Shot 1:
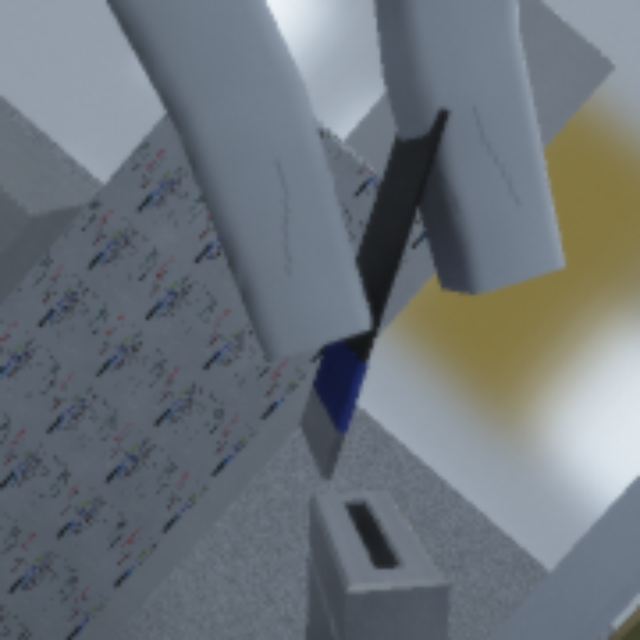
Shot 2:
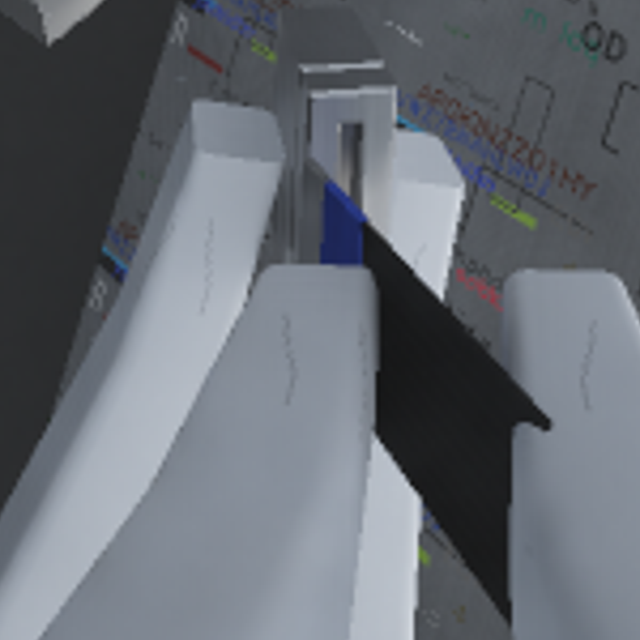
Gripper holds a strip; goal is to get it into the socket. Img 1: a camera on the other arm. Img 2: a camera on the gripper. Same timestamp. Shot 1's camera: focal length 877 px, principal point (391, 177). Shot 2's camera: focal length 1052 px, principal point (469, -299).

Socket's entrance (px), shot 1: (371, 530)
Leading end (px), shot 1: (313, 449)
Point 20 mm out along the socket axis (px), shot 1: (375, 306)
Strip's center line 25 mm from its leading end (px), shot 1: (400, 185)
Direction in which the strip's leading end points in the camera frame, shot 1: [-0.31, 0.95, -0.04]
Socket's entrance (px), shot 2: (347, 208)
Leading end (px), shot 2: (303, 240)
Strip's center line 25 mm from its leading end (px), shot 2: (472, 452)
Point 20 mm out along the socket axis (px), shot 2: (398, 350)
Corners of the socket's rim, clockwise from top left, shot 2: (341, 125), (363, 123), (354, 291), (332, 293)
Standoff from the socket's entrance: 7.0 mm
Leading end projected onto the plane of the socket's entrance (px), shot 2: (291, 197)
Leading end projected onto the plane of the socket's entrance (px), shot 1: (311, 528)
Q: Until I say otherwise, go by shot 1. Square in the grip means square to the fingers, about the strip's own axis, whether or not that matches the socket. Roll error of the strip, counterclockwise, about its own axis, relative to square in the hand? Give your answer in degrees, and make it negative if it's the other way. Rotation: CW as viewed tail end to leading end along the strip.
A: -2
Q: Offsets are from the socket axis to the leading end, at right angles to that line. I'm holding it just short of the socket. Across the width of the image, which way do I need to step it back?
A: To the right.
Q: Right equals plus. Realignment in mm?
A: 5.3 mm
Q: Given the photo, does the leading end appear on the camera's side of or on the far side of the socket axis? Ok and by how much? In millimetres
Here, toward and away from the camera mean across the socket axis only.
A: Far side, 0.6 mm
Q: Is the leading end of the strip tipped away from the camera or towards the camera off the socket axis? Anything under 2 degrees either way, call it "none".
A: none
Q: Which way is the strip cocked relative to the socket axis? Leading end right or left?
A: Left
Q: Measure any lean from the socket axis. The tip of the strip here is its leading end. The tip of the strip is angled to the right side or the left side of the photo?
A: It is angled to the left side.
